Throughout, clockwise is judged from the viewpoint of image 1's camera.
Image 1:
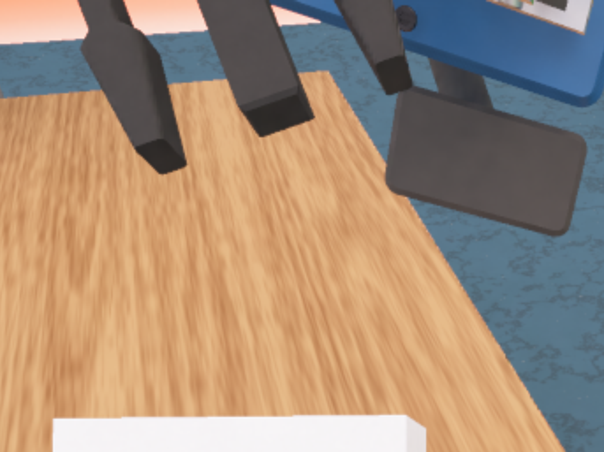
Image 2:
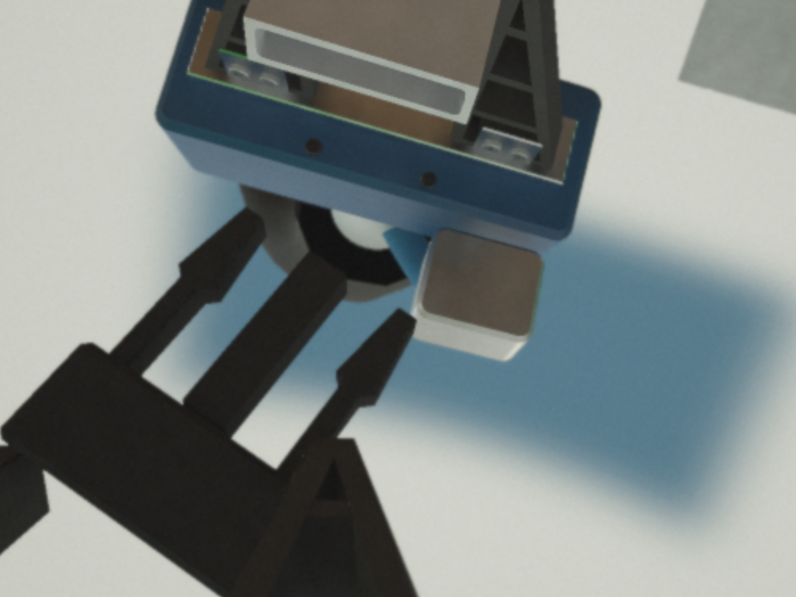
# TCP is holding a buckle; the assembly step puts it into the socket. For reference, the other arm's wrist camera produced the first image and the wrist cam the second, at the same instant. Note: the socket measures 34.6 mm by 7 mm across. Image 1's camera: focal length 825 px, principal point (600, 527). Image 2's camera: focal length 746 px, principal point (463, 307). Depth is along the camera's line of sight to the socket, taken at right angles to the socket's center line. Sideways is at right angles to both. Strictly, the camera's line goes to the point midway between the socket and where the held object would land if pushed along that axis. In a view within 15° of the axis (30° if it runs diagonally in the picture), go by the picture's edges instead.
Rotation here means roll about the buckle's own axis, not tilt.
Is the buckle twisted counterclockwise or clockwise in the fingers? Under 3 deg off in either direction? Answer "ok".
counterclockwise
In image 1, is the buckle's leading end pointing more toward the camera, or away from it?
toward
